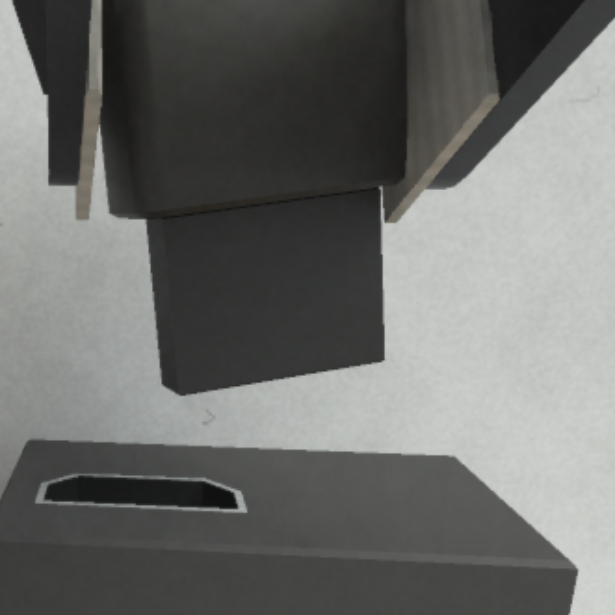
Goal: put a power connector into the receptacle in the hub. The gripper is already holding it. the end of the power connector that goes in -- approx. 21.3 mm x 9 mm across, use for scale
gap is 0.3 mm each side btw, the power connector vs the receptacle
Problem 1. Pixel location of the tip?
[265, 371]
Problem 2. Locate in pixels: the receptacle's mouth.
[140, 491]
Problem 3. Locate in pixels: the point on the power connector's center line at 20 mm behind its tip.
[251, 166]
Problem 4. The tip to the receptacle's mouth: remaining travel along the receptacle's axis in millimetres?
16.5 mm
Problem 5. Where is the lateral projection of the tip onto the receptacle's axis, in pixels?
[146, 352]
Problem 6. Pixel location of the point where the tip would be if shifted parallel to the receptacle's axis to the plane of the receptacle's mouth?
[252, 523]
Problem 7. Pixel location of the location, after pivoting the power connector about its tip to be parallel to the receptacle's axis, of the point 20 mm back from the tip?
[282, 164]
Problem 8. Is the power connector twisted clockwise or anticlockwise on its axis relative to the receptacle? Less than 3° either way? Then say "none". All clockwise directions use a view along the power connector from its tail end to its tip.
anticlockwise
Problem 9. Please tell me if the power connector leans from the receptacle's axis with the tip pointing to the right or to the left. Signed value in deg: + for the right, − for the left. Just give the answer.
8
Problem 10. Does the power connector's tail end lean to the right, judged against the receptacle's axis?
no
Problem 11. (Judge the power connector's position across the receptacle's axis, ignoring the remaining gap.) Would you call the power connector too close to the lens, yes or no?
Yes
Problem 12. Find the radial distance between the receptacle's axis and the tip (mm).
14.8 mm
